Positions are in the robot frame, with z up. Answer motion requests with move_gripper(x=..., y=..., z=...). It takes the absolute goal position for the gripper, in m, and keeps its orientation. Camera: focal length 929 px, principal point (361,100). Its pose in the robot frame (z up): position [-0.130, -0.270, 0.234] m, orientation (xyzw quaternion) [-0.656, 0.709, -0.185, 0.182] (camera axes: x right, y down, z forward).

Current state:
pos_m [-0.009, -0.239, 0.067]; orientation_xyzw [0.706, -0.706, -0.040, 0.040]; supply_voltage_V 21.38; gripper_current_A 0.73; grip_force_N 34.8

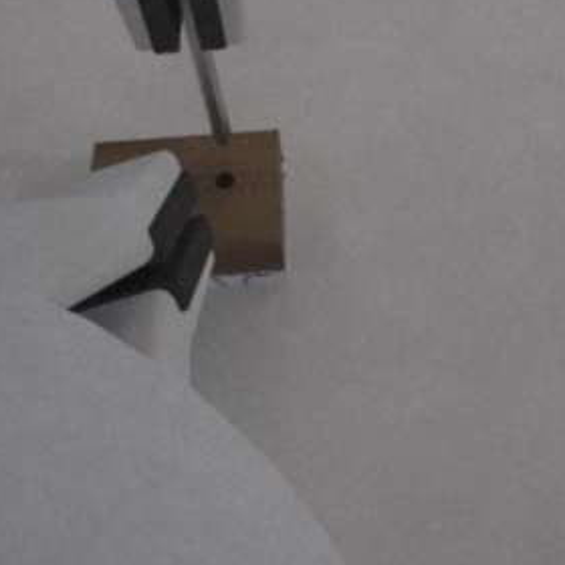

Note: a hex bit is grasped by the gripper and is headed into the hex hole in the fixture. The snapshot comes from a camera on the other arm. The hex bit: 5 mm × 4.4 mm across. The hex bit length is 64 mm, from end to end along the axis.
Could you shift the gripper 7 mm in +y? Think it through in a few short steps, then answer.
Now at [-0.009, -0.239, 0.067]
Move by [0.000, 0.007, 0.000]
x: -0.009 + 0.000 = -0.009
y: -0.239 + 0.007 = -0.232
z: 0.067 + 0.000 = 0.067
So: move_gripper(x=-0.009, y=-0.232, z=0.067)
